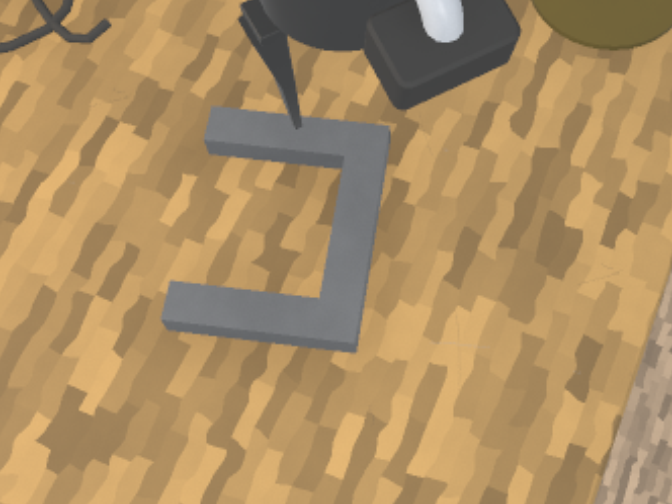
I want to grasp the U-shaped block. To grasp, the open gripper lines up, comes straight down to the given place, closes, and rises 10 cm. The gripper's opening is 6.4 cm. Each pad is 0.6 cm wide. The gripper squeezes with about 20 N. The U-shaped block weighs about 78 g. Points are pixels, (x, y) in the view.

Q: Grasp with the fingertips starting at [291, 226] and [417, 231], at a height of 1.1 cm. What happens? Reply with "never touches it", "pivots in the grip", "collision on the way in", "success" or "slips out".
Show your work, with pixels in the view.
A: Way in: clear.
The fingers overlap it by 0.5 cm from their tips.
Width at the pads: 2.0 cm
Once gripped, the pads press on it about 5° from head-on.
Weight: about 78 g
Center of mass: [302, 227], 2.6 cm horizontally from the middle of where it's gripped
The pads can hold that.
Answer: success
